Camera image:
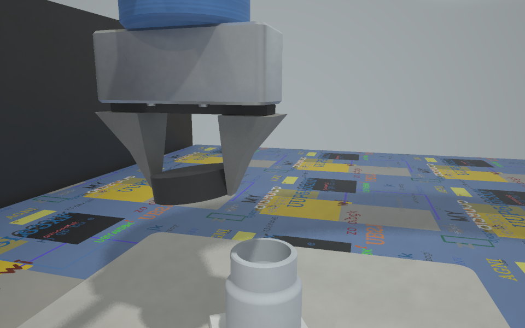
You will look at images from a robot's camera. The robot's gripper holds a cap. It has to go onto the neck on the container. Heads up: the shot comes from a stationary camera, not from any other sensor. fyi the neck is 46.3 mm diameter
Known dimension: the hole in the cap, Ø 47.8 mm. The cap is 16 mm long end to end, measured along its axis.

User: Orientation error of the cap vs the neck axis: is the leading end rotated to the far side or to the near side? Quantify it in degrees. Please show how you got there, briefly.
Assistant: If it were straight, the cap would be seen about 74° from end-on
It's seen about 80° from end-on
Its tail end leans 80 - 74 = 6° to the far side, so its leading end points to the near side
So: 6° to the near side
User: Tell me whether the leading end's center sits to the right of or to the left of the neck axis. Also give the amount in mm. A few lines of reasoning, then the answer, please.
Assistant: Leading end at (195, 194), neck at (263, 250)
Gap along the axis ≈ 42.8 mm
Pushed straight on, it lands at (197, 256)
Its miss has a component of 65.9 px left
Scale that way ≈ 1.47 px/mm
Offset = 65.9 / 1.47 = 44.8 mm
So: 44.8 mm left
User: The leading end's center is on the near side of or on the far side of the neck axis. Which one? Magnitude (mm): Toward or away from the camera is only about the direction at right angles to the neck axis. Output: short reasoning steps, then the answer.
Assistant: Leading end at (195, 194), neck at (263, 250)
Gap along the axis ≈ 42.8 mm
Pushed straight on, it lands at (197, 256)
Its miss has a component of 2.8 px to the near side
Scale that way ≈ 0.65 px/mm
Offset = 2.8 / 0.65 = 4.3 mm
So: 4.3 mm to the near side
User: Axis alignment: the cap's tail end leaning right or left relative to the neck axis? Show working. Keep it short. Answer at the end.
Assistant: Leading end at (195, 194)
10 mm back along its center line: (193, 179)
If it were straight, that would be at (195, 179)
The difference has a component of 2.0 px left
At about 1.58 px/mm, that's 2.0 / 1.58 = 1.3 mm
Its tail end leans asin(1.3 / 10) = 7° that way, so its leading end points right
So: Left
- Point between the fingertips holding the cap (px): (192, 190)
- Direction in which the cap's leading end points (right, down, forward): [0.13, 0.98, 0.12]
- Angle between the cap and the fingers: 9°
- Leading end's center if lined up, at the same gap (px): (263, 191)
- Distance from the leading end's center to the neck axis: 44.9 mm
